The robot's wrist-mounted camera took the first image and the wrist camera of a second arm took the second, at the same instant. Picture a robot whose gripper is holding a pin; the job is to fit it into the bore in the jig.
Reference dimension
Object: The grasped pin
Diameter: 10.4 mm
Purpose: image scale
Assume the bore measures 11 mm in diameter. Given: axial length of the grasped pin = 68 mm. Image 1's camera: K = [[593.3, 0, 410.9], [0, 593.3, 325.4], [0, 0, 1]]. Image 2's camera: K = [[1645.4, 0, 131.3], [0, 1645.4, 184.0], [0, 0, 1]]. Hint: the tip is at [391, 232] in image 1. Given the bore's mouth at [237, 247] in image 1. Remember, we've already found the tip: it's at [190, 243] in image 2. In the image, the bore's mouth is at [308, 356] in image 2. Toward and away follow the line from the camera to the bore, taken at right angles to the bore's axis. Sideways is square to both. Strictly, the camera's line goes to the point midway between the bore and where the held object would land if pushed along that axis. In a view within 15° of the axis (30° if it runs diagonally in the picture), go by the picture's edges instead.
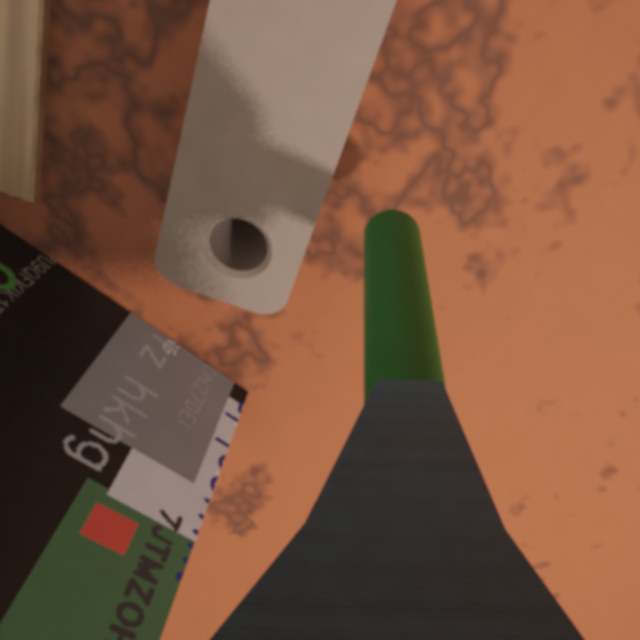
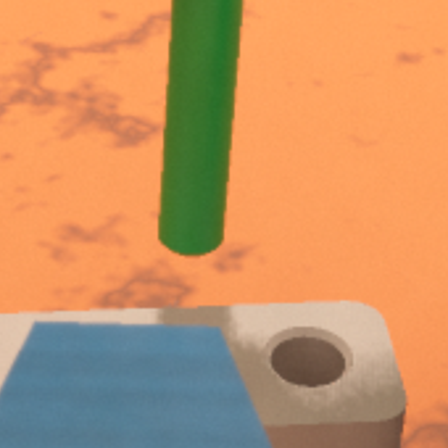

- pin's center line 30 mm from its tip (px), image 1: [399, 330]
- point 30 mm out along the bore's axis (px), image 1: [187, 335]
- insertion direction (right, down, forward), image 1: [-0.01, -0.54, 0.84]
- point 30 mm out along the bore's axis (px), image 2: [324, 190]
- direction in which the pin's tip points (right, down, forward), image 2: [-0.04, 0.86, 0.52]
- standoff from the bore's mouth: 0.002 m
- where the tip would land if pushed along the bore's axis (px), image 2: [189, 251]
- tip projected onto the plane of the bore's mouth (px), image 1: [391, 228]

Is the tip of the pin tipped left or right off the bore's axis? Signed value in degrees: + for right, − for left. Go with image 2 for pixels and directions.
-2

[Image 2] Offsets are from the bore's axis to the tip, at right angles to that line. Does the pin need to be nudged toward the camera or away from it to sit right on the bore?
Toward it

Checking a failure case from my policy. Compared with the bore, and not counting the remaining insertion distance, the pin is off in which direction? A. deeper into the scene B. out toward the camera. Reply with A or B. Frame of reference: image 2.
A

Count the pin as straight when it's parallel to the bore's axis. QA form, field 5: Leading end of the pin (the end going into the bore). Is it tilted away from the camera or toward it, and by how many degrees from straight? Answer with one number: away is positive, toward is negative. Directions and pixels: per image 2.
-5°

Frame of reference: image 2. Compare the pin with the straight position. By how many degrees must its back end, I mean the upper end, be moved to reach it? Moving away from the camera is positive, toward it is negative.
-5°

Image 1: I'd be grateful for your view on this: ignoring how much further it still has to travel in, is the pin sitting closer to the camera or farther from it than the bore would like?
closer

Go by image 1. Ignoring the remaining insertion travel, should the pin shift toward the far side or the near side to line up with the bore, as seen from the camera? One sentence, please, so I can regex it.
It should shift toward the far side.
